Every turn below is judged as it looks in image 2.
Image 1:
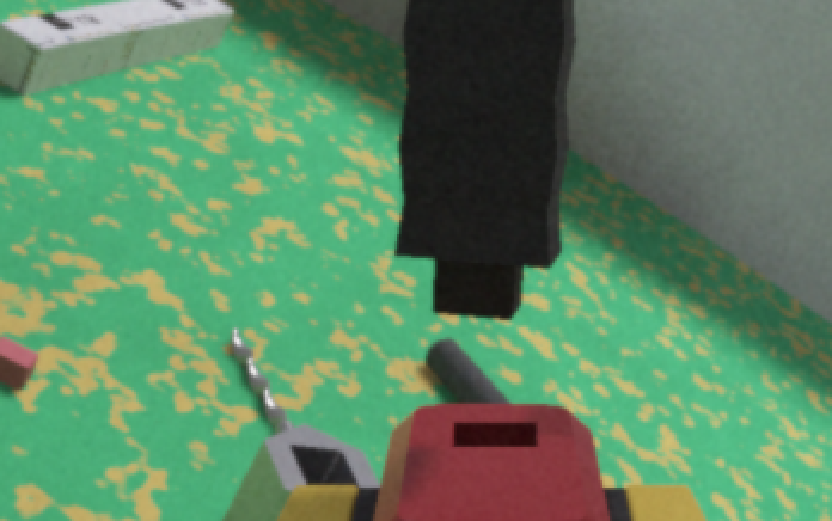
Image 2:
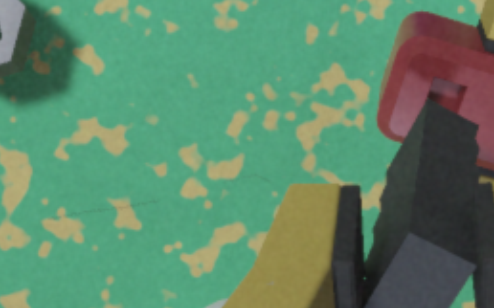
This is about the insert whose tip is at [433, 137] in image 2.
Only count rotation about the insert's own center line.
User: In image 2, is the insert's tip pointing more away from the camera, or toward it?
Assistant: Away

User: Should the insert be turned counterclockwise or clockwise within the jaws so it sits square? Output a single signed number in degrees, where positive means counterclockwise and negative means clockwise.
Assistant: 29
